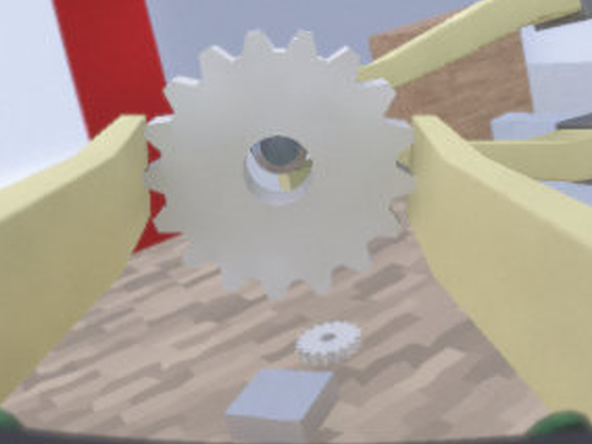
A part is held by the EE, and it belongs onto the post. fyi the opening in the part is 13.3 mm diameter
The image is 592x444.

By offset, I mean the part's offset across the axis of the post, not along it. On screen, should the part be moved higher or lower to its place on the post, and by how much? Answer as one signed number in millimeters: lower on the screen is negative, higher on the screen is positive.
+2.5 mm
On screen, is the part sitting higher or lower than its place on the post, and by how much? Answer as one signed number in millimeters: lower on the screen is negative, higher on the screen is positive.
-2.5 mm
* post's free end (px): [280, 146]
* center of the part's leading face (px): [279, 160]
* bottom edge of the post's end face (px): [279, 165]
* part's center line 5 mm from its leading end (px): [278, 165]
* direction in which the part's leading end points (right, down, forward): [0.10, -0.14, 0.99]
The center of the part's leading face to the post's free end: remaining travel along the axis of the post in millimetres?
Can't tell exactly from nearly end-on: about 0 to 7 mm. A side view would help.
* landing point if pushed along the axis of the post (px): [279, 158]
